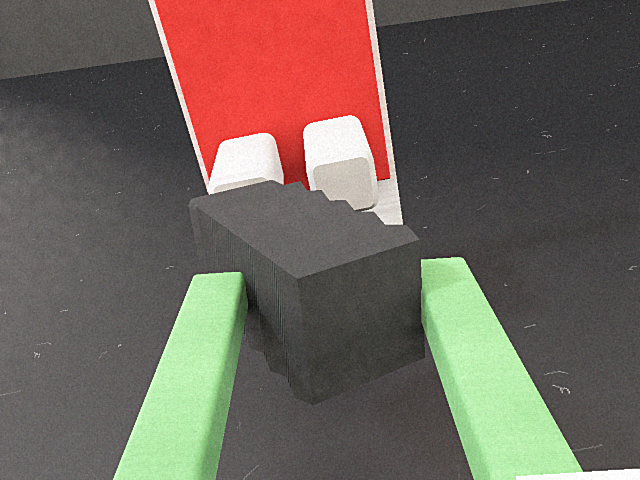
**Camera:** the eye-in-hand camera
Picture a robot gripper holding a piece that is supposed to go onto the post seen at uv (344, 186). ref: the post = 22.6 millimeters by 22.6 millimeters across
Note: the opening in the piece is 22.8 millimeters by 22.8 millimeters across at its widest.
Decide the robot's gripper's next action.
Tilt the piece's tail end 26 degrees left and 10 degrees away from the camera, pivoting on its leading end. Twist it 7 degrees counterclockwise, as seen from its tail end. Move the piece 33.3 mm right and 2.6 mm towards the camera. Then slide it straight on.
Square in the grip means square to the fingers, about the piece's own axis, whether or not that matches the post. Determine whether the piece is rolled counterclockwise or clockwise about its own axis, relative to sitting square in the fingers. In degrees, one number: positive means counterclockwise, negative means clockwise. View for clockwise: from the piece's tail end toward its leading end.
2
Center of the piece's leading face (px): (240, 232)
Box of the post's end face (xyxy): [311, 155, 375, 216]
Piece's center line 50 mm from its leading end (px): (321, 290)
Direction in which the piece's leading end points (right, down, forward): [-0.48, -0.27, 0.83]
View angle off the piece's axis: 27 degrees
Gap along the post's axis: 25.5 mm
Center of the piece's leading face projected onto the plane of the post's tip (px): (244, 197)
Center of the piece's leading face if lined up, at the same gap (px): (351, 221)
